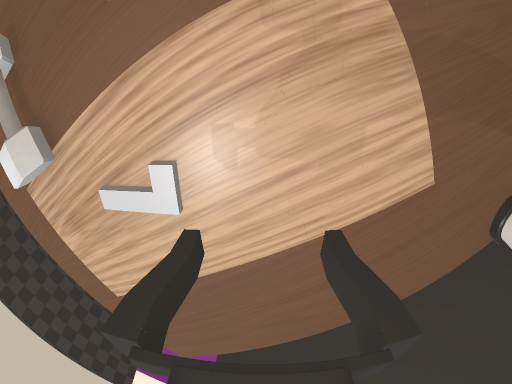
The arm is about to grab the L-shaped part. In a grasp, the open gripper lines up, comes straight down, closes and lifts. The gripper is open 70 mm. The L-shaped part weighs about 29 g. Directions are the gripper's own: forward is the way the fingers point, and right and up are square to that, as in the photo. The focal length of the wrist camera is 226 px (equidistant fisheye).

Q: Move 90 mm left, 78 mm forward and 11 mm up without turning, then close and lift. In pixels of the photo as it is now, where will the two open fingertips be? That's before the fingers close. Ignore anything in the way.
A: (131, 173) and (199, 171)

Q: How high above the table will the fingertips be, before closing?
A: 7 mm

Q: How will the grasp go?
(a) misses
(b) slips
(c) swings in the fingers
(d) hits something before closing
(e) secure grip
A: e

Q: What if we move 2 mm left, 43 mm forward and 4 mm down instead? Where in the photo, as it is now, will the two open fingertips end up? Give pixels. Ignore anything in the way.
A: (213, 208) and (307, 209)

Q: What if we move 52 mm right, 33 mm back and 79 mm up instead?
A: (322, 107) and (477, 132)

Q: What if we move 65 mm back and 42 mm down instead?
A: (195, 374) and (326, 375)

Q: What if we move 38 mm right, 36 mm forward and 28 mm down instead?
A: (266, 240) and (352, 238)

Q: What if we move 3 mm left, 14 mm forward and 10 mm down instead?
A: (205, 239) and (311, 240)

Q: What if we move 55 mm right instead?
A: (297, 243) and (401, 238)

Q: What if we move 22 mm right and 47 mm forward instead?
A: (245, 201) and (336, 201)

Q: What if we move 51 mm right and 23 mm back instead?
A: (293, 274) and (411, 263)
